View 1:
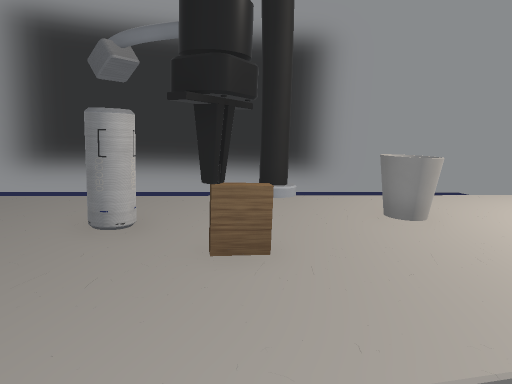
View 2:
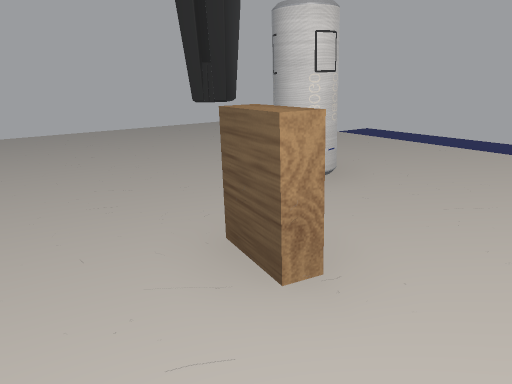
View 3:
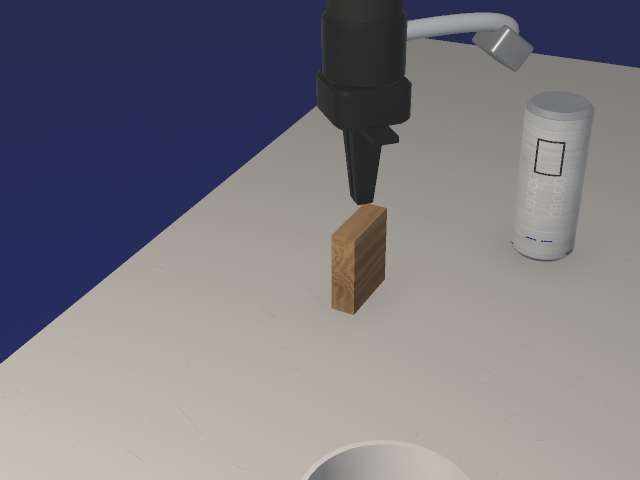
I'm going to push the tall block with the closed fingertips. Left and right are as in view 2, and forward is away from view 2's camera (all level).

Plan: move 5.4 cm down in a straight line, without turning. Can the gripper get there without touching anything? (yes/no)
no
